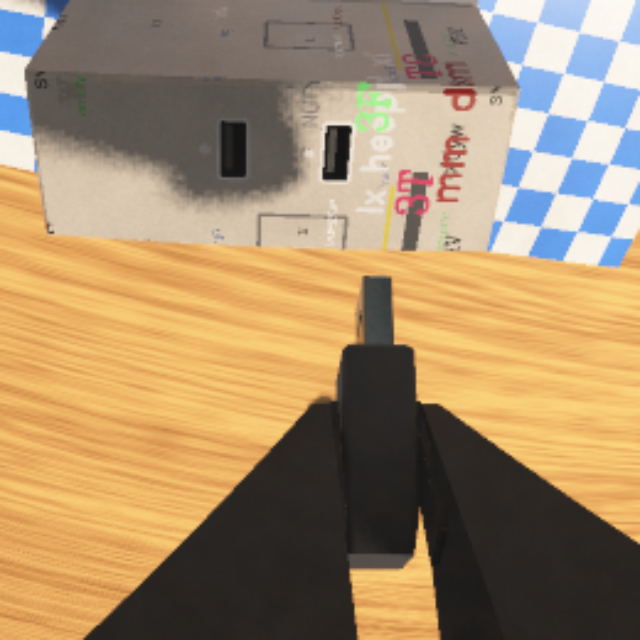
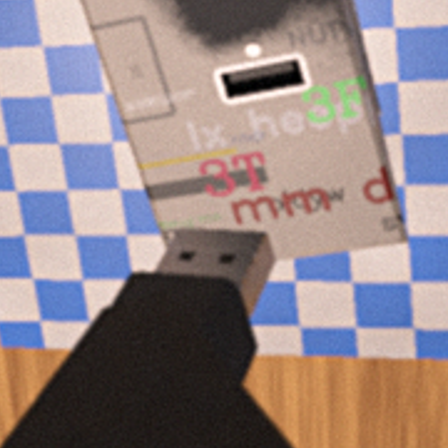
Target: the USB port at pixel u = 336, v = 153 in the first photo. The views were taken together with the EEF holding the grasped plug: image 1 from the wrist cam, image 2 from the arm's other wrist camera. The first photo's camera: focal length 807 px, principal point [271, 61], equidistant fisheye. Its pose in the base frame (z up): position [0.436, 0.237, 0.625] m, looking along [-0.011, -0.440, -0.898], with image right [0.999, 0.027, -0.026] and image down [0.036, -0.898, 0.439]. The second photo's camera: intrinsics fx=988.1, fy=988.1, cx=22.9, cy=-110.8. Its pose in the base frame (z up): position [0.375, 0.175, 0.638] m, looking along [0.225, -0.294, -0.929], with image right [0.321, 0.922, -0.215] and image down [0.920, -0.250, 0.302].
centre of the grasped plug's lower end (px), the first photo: [372, 294]
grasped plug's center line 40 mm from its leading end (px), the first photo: [375, 545]
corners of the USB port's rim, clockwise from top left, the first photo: [326, 124], [352, 125], [347, 181], [322, 180]
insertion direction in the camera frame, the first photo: [0.03, -0.44, 0.90]
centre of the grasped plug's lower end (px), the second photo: [227, 243]
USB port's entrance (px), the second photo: [262, 79]
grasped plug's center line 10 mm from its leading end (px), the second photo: [199, 297]
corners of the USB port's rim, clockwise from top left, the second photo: [218, 73], [298, 57], [306, 85], [227, 100]
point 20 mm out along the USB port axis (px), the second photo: [263, 151]
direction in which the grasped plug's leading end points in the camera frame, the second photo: [0.49, -0.34, 0.80]
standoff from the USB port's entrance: 32 mm
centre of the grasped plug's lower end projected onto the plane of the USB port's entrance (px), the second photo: [231, 113]
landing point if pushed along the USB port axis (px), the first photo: [359, 181]

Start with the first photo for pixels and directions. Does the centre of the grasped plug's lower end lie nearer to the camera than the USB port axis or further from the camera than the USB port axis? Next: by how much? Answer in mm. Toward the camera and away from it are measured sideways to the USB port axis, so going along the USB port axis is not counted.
further, 7 mm

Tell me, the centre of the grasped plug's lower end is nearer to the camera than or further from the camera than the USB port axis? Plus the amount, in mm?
further, 7 mm

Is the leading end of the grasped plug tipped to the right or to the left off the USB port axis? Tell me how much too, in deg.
right, 4°

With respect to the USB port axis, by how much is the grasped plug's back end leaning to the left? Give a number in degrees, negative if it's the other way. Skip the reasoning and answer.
4

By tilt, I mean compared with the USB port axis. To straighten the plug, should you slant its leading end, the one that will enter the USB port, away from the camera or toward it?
away

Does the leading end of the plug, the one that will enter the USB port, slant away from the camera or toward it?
toward

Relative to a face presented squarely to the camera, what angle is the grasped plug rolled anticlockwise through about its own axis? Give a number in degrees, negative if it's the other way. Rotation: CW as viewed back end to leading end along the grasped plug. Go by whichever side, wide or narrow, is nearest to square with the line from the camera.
-7
